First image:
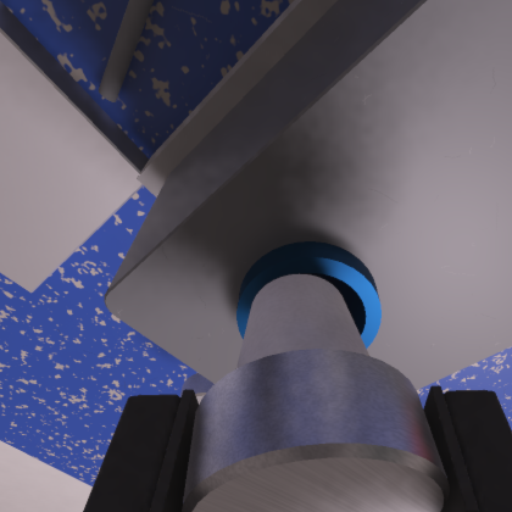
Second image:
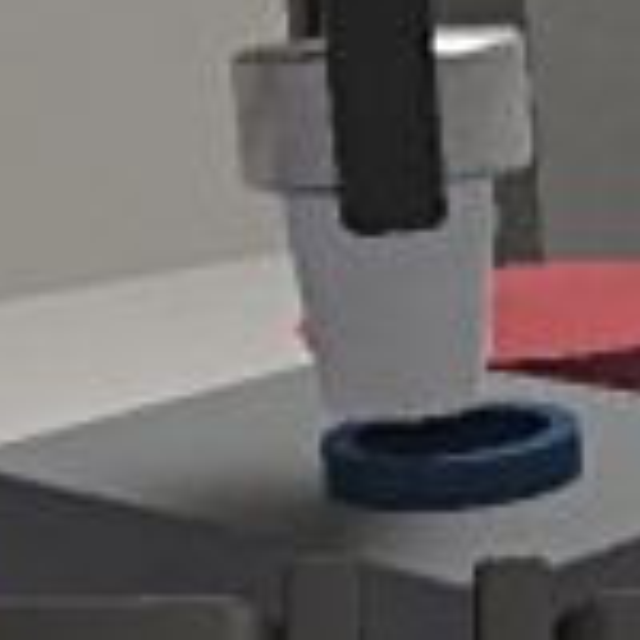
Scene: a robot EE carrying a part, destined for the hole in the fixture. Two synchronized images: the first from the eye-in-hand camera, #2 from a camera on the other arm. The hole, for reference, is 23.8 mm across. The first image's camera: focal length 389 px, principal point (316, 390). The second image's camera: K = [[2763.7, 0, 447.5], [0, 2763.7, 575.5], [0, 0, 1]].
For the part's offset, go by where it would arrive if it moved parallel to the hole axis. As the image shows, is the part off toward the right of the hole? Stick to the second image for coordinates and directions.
No
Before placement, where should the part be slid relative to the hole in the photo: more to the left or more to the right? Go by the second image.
It should be slid more to the right.
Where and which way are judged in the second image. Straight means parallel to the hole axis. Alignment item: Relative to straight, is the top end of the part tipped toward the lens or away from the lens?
The top end is tipped 3° away from the lens.
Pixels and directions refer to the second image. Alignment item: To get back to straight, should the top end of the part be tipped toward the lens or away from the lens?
The top end should be tipped 3° toward the lens.
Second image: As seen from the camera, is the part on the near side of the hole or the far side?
near
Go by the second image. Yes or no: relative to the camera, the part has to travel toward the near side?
No
